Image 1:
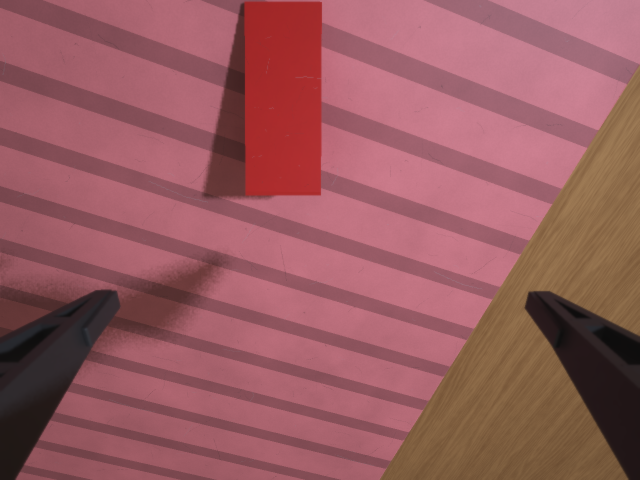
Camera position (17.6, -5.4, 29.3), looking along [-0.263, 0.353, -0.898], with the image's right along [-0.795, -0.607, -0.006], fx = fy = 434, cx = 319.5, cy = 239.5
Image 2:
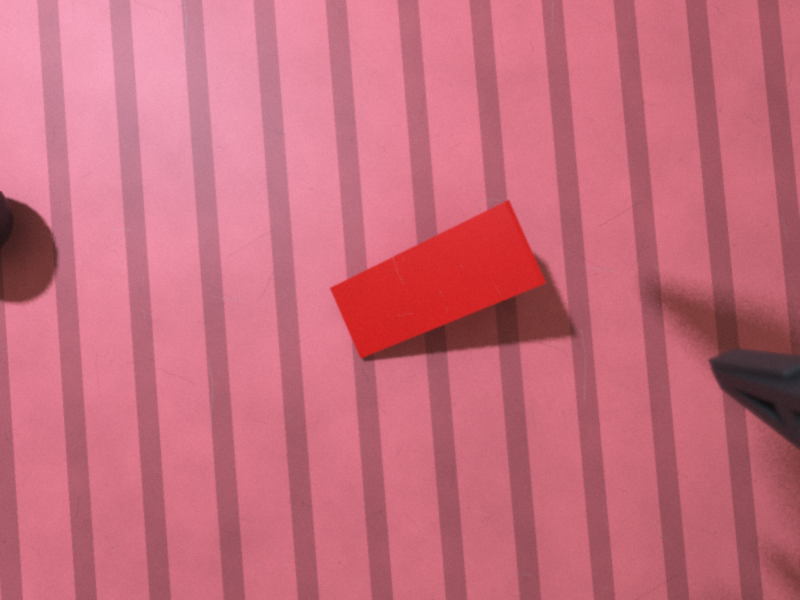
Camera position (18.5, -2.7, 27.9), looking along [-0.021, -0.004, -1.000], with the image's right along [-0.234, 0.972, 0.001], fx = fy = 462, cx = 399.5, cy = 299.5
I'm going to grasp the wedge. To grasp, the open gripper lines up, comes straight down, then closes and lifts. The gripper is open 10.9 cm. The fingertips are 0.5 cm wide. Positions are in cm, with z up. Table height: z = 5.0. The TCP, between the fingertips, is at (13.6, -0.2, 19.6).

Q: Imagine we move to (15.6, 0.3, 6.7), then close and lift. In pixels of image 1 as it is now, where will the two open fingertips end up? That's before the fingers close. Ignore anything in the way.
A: (182, 147) and (389, 147)

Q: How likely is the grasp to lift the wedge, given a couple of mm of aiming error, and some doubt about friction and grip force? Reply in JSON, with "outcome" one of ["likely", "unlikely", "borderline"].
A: {"outcome": "likely"}
